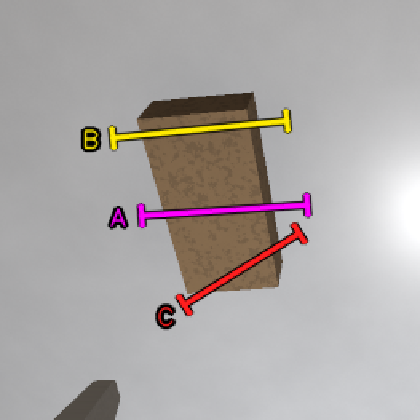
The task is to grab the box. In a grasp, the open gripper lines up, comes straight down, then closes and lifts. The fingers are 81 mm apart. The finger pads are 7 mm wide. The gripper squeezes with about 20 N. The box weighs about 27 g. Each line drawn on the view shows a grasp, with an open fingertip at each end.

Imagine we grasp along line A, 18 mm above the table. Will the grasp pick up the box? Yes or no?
Yes
